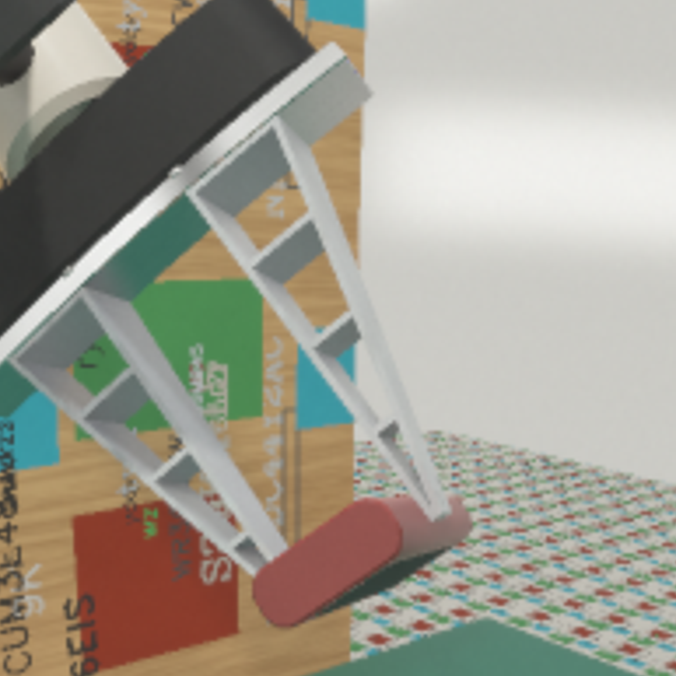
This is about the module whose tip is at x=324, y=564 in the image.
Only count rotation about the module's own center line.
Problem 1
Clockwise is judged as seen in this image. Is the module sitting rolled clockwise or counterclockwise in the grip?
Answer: Clockwise
